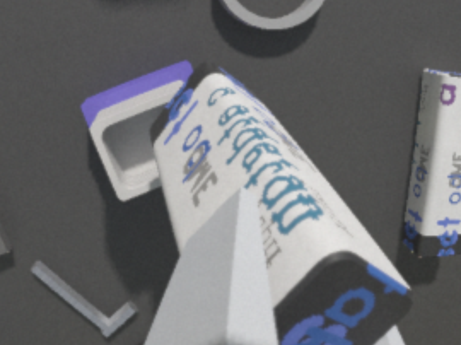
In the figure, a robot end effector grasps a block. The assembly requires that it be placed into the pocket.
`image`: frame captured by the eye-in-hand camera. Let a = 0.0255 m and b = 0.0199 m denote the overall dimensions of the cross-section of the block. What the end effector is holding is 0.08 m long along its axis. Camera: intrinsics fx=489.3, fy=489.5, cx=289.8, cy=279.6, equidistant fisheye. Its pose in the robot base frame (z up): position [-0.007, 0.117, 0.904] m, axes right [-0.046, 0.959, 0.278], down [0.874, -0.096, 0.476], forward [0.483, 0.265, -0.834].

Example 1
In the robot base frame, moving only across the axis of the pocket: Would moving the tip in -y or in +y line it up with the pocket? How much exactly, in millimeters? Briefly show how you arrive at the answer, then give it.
Move right ≈ -13.7 mm, along [-0.05, 1.00, 0.00]
Move down in the image ≈ 9.3 mm, along [1.00, 0.05, 0.00]
y: -13.7 × 1.0 + 9.3 × 0.05 = -13.2 mm
=> -y, 13.2 mm

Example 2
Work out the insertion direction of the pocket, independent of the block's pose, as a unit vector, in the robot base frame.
[0.00, 0.00, -1.00]

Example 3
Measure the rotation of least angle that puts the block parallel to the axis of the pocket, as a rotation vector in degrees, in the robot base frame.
[4, -12, 0]

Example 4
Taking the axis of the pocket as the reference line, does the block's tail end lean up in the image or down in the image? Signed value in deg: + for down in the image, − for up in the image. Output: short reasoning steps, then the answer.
Tip at x=202, y=115
50 mm back along its center line: x=256, y=219
If it were straight, that would be at x=237, y=165
The difference has a component of 57.6 px down in the image
At about 5.5 px/mm, that's 57.6 / 5.5 = 10.5 mm
Its tail end leans asin(10.5 / 50) = 12° that way, so its tip points up in the image
=> +12

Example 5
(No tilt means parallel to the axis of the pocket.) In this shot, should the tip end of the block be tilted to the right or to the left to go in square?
It should be tilted to the right.

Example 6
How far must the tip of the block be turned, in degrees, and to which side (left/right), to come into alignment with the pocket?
4 degrees, right

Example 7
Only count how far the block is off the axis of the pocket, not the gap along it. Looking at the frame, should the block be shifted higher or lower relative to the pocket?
Lower

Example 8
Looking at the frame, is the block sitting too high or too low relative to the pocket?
Too high

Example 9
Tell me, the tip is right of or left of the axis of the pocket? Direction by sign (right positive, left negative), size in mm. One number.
+13.7

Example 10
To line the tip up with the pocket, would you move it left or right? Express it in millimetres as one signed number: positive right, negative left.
-13.7

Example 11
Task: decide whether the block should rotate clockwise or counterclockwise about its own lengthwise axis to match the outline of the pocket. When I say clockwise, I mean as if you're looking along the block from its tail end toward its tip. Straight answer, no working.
clockwise

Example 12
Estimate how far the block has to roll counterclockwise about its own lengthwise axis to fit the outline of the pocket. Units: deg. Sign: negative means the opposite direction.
-35

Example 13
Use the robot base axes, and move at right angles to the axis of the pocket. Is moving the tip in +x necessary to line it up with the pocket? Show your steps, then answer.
Move right ≈ -13.7 mm, along [-0.05, 1.00, 0.00]
Move down in the image ≈ 9.3 mm, along [1.00, 0.05, 0.00]
x: -13.7 × -0.05 + 9.3 × 1.0 = 10.0 mm
=> yes

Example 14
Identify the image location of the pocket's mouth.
x=152, y=145

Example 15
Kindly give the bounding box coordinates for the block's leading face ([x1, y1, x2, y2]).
[147, 60, 258, 166]

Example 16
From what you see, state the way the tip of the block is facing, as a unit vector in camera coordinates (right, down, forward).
[-0.33, -0.64, 0.69]

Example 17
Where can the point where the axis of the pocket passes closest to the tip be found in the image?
x=153, y=155
